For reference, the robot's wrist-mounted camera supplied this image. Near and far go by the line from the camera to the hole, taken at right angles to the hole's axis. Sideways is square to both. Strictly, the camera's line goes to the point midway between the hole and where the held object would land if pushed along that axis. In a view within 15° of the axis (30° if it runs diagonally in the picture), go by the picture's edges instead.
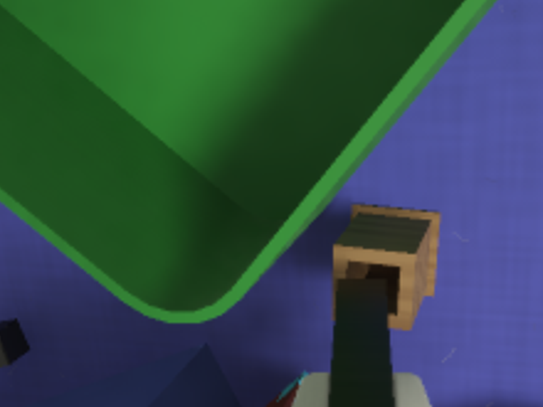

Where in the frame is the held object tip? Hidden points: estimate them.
[361, 299]
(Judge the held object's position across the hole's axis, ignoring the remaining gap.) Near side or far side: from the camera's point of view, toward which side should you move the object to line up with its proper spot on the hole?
Near side
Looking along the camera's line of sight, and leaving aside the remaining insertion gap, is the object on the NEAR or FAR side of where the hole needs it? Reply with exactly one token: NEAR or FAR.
FAR
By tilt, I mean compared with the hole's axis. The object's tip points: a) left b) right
a
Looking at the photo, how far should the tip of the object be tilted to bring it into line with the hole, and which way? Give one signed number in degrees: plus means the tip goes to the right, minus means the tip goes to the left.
12°
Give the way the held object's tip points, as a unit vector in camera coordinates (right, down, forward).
[0.00, -0.41, 0.91]
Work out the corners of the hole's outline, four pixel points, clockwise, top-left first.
[347, 260], [399, 266], [396, 315], [345, 309]
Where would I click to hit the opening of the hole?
[372, 288]
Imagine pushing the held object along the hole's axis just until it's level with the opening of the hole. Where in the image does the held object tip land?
[364, 294]
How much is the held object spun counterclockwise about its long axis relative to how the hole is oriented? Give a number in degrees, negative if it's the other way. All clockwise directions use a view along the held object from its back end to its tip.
2
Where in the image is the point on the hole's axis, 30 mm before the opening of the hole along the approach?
[341, 344]
